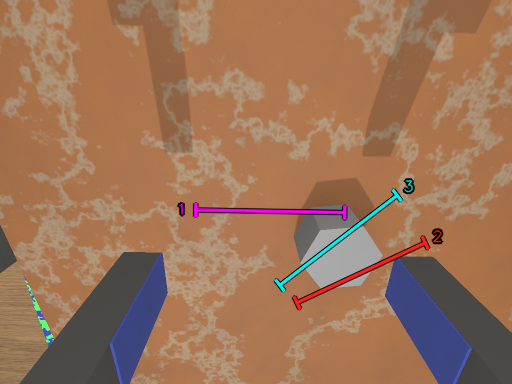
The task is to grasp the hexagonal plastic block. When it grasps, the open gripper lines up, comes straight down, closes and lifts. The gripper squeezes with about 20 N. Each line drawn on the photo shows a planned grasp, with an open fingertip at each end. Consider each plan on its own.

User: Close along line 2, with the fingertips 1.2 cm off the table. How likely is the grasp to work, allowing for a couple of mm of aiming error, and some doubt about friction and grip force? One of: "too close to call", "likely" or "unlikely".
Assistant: unlikely

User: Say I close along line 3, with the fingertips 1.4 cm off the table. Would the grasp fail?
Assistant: No
